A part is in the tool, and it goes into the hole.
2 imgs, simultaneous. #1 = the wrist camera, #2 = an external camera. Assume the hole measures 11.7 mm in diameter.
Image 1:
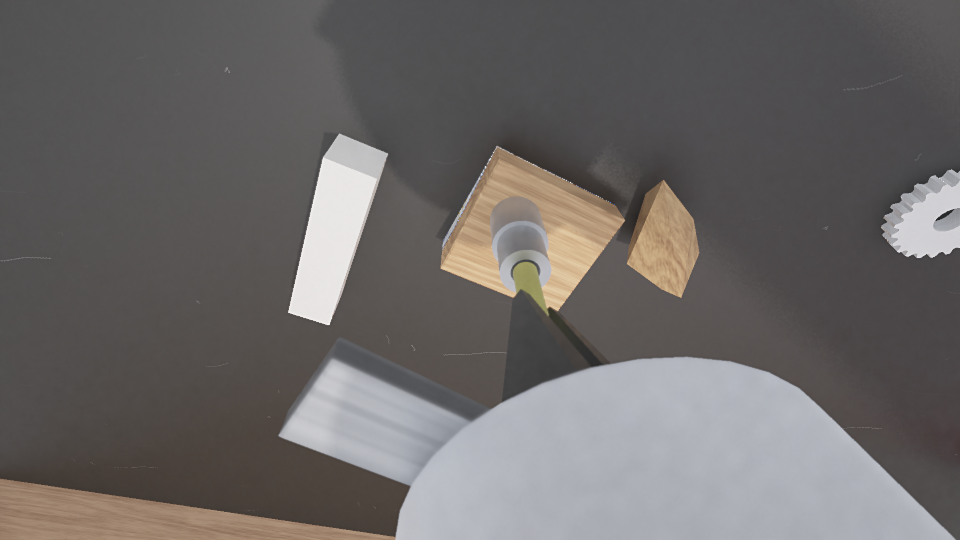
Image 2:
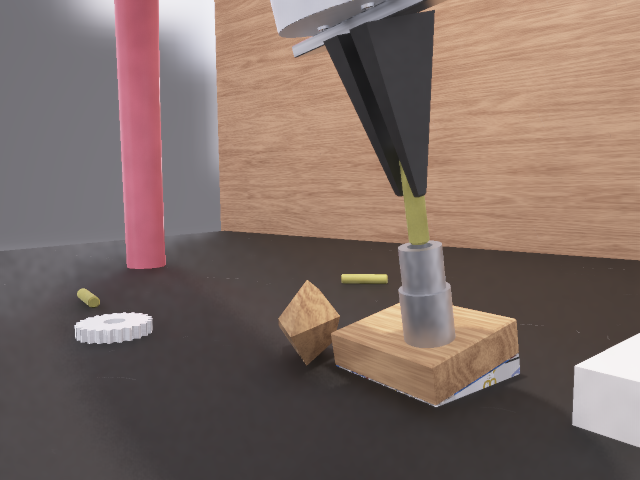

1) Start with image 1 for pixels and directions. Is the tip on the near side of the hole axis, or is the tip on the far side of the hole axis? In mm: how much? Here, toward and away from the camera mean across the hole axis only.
1.9 mm to the near side
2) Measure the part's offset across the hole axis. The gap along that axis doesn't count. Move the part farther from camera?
Yes
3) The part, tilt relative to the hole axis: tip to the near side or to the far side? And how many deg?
1° to the near side
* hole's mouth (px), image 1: (525, 272)
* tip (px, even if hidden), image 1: (524, 270)
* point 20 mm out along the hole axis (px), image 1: (531, 303)
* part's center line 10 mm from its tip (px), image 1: (527, 285)
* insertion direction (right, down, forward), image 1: [-0.02, -0.54, 0.84]
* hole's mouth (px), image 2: (419, 245)
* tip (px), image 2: (419, 243)
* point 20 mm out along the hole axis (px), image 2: (415, 203)
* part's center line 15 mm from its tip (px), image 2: (415, 211)
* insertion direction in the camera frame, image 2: [0.14, 0.97, 0.20]
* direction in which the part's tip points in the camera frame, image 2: [0.15, 0.97, 0.19]
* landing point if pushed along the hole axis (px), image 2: (419, 246)
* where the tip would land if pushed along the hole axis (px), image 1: (524, 268)
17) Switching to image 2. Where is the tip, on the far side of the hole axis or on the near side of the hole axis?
near side
